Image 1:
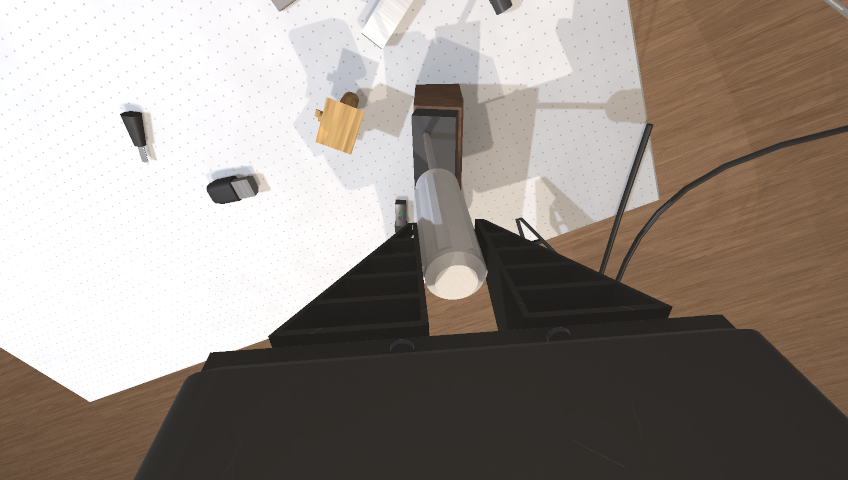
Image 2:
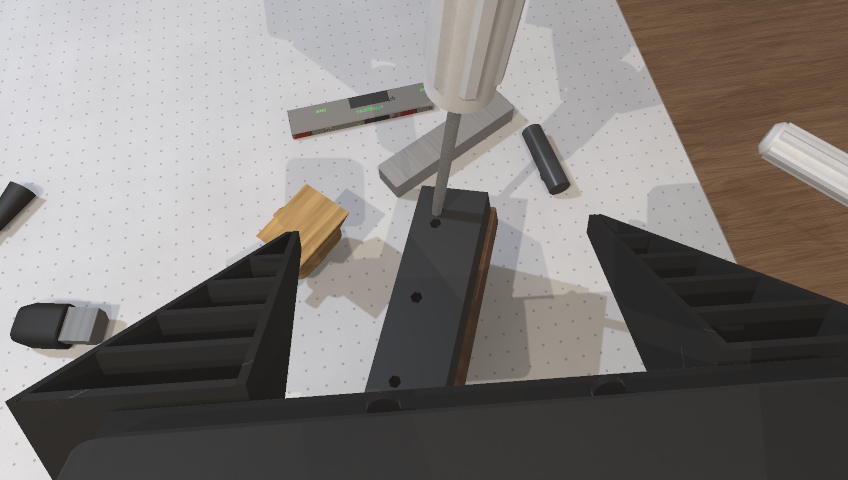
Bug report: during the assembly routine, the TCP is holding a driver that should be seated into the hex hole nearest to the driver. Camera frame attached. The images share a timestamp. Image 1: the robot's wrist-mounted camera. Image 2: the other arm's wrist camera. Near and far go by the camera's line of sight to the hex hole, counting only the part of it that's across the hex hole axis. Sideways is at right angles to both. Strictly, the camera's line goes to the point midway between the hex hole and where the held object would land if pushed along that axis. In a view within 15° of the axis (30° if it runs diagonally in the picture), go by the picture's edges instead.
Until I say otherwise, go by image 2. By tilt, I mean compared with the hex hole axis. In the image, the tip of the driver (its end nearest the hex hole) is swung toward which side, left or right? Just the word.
left
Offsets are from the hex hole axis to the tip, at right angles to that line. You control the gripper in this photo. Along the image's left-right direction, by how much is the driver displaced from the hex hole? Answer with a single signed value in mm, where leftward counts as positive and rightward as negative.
-1.7 mm
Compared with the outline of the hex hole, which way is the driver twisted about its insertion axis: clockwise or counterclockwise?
It's twisted clockwise.
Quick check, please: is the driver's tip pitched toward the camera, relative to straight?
No
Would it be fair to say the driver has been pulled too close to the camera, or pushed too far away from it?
pushed
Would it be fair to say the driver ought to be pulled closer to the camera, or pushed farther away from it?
pulled
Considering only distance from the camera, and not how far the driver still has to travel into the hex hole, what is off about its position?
It is too far from the camera
